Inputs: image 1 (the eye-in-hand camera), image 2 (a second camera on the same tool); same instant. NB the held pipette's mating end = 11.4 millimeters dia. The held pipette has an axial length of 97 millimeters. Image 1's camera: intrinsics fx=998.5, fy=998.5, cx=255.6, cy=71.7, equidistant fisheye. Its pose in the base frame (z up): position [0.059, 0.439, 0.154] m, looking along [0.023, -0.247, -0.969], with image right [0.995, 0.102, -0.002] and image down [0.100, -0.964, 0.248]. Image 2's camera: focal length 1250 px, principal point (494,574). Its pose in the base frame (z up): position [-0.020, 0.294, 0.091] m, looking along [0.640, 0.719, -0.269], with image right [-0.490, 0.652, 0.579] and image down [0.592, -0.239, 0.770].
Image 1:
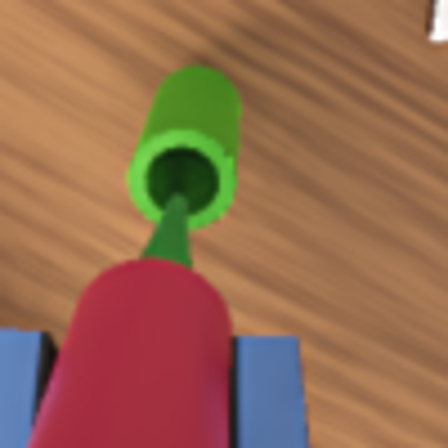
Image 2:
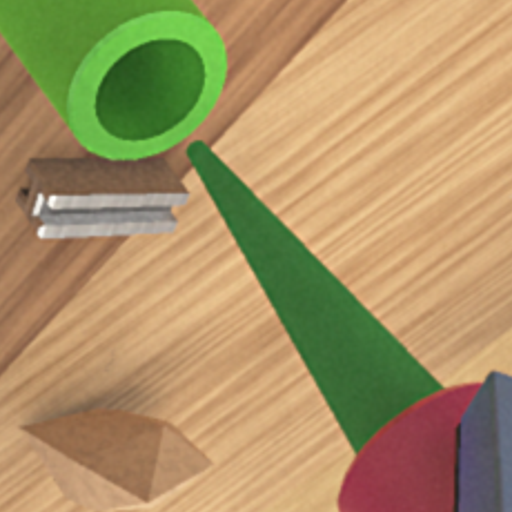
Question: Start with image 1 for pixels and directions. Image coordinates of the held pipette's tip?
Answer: (178,200)

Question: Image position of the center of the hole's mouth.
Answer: (182,181)

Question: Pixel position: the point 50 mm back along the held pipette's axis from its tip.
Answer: (147,360)

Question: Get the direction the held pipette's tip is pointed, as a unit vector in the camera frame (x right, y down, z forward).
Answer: [0.00, -0.25, 0.97]

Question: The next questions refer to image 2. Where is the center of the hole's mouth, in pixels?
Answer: (151,91)

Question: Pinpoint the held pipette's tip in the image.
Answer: (195,148)

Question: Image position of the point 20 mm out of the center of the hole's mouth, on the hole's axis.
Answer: (250,222)

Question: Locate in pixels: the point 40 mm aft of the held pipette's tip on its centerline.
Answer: (409,433)

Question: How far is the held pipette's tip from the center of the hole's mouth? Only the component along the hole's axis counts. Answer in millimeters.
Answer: 9 mm

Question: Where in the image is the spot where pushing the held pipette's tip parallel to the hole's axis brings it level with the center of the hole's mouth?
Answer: (152,91)

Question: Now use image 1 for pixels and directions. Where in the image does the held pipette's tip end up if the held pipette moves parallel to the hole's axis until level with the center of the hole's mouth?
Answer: (182,181)

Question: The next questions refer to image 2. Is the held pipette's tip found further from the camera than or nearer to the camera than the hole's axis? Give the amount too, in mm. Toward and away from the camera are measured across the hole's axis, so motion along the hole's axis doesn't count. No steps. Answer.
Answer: 0 mm

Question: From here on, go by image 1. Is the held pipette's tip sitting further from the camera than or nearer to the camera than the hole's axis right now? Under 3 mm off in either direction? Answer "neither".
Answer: neither

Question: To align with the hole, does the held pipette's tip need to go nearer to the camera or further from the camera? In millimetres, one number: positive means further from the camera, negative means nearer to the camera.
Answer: 0
